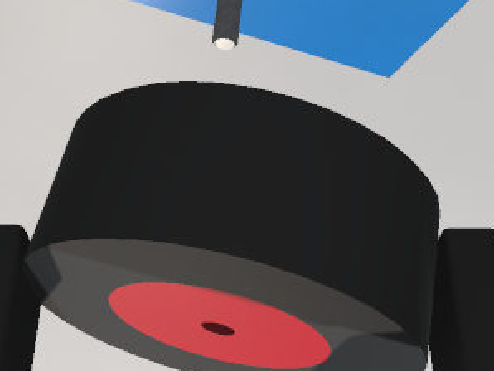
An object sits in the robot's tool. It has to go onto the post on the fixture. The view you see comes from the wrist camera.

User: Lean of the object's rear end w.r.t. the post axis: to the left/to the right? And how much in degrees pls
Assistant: 7° left
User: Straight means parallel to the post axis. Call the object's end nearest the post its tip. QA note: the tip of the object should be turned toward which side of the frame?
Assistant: Left
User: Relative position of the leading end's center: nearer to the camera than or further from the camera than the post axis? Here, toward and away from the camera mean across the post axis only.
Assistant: Nearer
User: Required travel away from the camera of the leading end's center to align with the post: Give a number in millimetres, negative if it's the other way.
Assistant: +3
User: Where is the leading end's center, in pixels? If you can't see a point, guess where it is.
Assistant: (251, 181)
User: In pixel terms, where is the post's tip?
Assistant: (224, 44)
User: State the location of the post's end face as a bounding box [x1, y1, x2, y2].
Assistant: [214, 38, 234, 49]
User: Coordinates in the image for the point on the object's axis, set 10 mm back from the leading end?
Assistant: (234, 257)
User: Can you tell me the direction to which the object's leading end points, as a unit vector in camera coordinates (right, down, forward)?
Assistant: [0.22, -0.78, 0.58]
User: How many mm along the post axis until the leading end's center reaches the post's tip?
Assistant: 22 mm
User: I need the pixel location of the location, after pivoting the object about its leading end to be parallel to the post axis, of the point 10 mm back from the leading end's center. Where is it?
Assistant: (244, 258)
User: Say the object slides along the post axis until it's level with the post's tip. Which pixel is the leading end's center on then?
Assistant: (264, 36)
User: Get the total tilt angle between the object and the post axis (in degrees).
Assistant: 7
